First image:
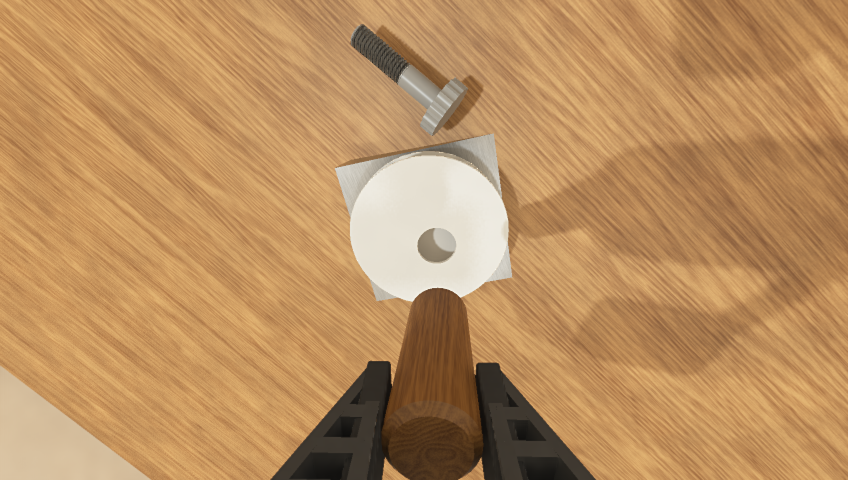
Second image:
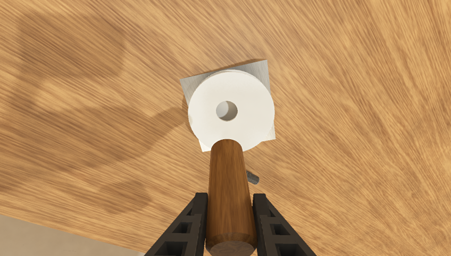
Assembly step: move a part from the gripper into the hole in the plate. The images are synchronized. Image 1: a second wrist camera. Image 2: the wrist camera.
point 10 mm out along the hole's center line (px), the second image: (226, 115)
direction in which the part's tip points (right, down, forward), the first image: [0.07, -0.25, 0.96]
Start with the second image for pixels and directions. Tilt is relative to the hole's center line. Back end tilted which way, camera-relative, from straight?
Away from the camera.
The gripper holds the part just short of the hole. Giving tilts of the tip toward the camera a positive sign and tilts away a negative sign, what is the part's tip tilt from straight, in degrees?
+7.8°
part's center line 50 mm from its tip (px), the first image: (433, 411)
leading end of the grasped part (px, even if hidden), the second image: (226, 149)
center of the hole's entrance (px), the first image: (436, 246)
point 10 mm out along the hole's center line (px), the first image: (437, 253)
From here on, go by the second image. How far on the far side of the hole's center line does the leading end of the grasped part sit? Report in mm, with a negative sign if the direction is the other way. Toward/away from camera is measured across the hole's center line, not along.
2.6
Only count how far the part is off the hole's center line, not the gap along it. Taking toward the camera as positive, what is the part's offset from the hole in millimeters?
-2.6 mm
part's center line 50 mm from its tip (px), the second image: (230, 223)
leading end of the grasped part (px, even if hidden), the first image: (438, 311)
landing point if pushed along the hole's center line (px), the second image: (227, 113)
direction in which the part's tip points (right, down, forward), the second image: [-0.03, -0.55, 0.83]
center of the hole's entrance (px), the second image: (226, 111)
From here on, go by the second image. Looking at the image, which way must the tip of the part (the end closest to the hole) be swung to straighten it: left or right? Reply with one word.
right
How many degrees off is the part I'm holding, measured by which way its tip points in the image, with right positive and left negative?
-2.9°
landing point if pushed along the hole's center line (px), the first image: (435, 241)
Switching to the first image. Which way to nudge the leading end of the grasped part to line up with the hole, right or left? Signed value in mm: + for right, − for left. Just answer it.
0.5
